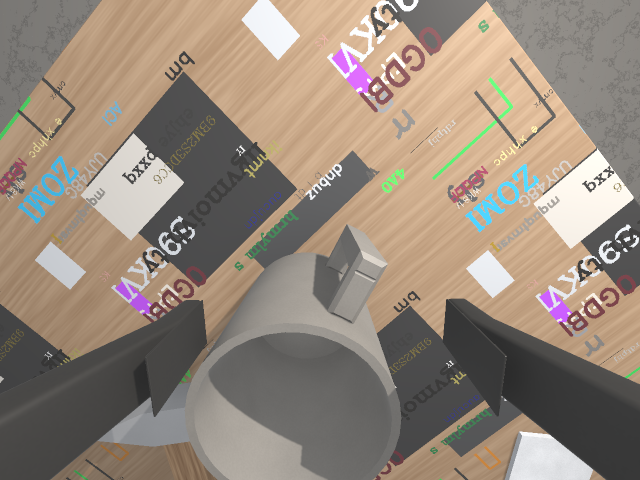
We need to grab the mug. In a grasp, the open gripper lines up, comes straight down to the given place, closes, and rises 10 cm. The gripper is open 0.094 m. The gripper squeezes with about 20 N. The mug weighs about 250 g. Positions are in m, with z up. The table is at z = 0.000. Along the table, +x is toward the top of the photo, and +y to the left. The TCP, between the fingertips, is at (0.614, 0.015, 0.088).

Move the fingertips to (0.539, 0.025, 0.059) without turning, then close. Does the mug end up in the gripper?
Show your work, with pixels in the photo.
Open fingertips: (217, 424) and (390, 424)
Their height above the table: 0.059 m
Way in: clear.
The fingers overlap it by 0.041 m from their tips.
They meet a corner or a slope.
That's too steep for friction to hold.
Answer: No.
